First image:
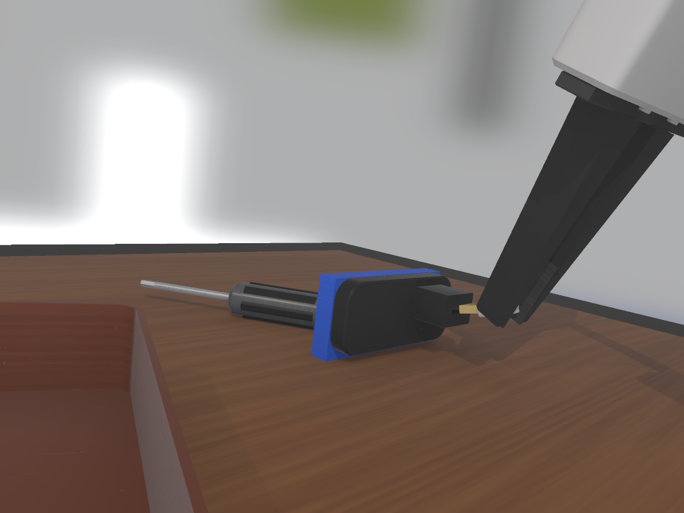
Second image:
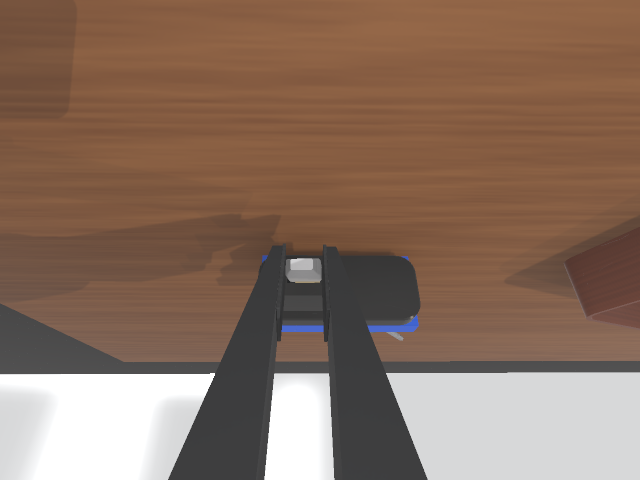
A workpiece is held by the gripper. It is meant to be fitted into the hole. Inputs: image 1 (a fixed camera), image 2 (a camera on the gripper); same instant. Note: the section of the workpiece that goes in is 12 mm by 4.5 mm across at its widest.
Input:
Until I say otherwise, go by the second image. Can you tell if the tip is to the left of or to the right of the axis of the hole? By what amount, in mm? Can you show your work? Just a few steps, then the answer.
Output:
Tip at [307, 278], hole at [299, 278]
Gap along the axis ≈ 6.3 mm
Pushed straight in, it lands at [307, 283]
Its miss has a component of 8.1 px to the right
Scale that way ≈ 1.97 px/mm
Offset = 8.1 / 1.97 = 4.1 mm
So: 4.1 mm right
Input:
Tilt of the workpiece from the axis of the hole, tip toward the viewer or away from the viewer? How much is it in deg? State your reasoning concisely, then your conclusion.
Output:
Tip at [307, 278]
20 mm back along its center line: [303, 269]
If it were straight, that would be at [307, 259]
The difference has a component of 9.4 px toward the viewer
At about 2.04 px/mm, that's 9.4 / 2.04 = 4.6 mm
Its rear end leans asin(4.6 / 20) = 13° that way, so its tip points away from the viewer
So: 13 degrees away
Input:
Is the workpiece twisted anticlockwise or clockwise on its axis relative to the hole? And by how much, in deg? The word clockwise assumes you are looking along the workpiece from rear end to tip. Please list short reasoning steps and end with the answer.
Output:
Across its tip, its midline runs from [295, 278] to [319, 278]
Matched to the hole, that would run from [295, 278] to [319, 278]
So it's rolled about 0°
So: 0 degrees
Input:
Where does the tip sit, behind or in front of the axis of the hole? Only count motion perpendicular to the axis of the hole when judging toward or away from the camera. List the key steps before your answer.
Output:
The second image: tip at [307, 278], hole at [299, 278]
The first image: tip at [464, 308], hole at [458, 310]
Let g be the gap along the axis, d the offset away from the second image's camera, and s the offset to the right in the second image
s ≈ 4.1 mm
In the second image it looks -0.3 mm out along the axis: 0.42 g + 0.91 d - 0.02 s = -0.3
In the first image it looks 2.8 mm out along the axis: 0.85 g + 0.15 d - 0.5 s = 2.8
Solving: g = 6.3 mm, d = -3.1 mm
So: In front
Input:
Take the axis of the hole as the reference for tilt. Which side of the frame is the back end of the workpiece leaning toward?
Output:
Left
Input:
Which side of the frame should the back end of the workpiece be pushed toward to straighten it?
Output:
Right
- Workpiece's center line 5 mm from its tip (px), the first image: [472, 308]
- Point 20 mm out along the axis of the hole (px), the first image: [489, 319]
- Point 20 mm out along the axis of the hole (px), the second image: [298, 260]
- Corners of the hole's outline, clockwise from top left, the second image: [287, 273], [311, 273], [311, 283], [286, 283]
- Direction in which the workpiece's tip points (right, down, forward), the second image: [0.05, 0.30, 0.95]
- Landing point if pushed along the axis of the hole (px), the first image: [455, 305]
